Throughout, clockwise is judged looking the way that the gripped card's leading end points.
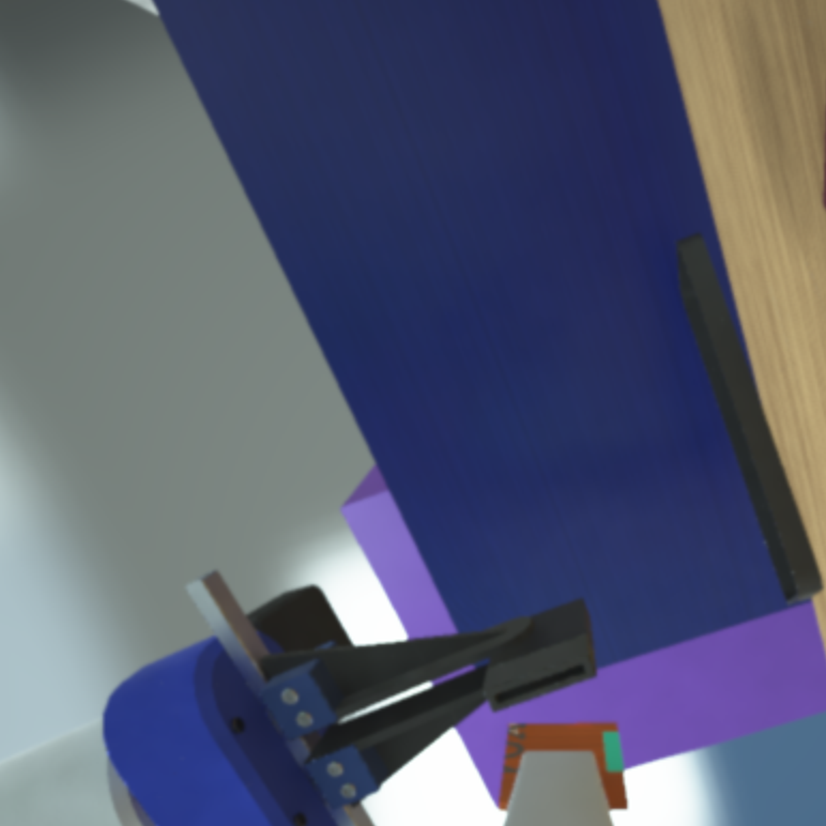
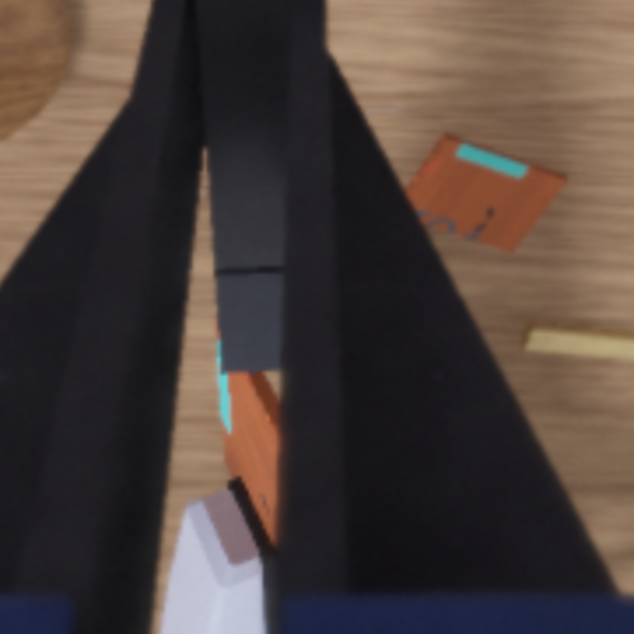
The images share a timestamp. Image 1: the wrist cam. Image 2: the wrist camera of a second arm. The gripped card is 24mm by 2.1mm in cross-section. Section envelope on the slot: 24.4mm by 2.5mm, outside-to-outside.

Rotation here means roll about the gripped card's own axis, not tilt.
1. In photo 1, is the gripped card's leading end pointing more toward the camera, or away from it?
away
